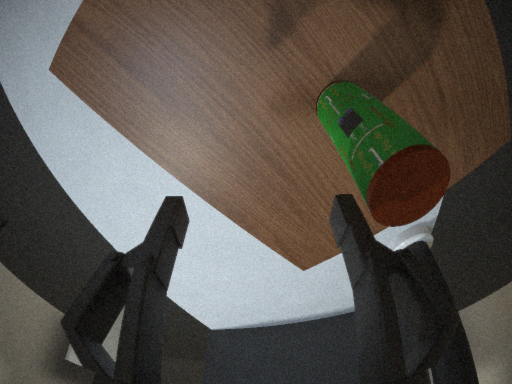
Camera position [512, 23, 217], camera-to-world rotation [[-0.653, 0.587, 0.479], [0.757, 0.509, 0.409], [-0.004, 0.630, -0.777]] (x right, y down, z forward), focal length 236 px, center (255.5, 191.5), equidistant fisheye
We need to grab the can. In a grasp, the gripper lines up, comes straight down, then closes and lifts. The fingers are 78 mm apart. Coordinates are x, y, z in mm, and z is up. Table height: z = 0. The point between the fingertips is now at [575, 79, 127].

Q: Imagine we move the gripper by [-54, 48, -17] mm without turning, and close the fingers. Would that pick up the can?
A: Yes.

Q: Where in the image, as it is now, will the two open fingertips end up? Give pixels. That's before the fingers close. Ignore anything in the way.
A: [316, 176] and [424, 177]

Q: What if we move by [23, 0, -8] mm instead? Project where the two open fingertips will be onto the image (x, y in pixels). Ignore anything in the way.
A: [172, 219] and [298, 219]

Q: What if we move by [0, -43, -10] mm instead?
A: [125, 155] and [272, 149]

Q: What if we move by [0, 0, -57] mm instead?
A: [204, 155] and [312, 154]

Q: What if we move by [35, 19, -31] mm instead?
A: [194, 218] and [299, 217]

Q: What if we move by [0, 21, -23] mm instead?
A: [222, 200] and [342, 199]

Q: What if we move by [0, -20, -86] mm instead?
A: [191, 123] and [288, 121]

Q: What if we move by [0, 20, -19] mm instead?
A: [220, 203] and [342, 202]

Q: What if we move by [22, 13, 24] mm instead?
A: [179, 271] and [322, 271]
